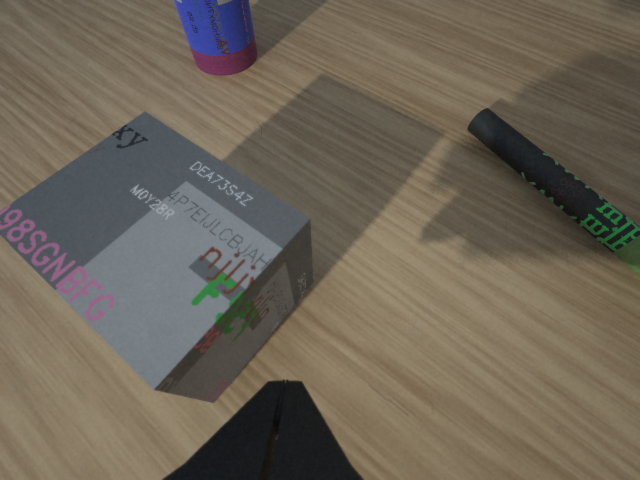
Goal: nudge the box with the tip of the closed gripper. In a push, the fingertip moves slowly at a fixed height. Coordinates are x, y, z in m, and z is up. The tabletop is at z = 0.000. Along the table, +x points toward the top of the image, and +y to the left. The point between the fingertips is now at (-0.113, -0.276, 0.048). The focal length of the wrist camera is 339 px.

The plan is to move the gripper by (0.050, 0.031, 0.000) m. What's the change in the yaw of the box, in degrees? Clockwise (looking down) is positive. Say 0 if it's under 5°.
-9

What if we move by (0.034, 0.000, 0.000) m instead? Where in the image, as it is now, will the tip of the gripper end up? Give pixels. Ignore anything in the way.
(290, 276)

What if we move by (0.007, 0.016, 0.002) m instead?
(229, 360)

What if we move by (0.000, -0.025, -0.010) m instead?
(367, 389)

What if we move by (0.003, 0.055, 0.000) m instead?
(99, 374)

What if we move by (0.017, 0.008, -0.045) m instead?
(279, 354)

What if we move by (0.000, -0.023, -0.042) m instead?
(353, 397)

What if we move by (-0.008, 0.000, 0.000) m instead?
(284, 419)

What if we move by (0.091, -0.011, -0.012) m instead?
(322, 169)
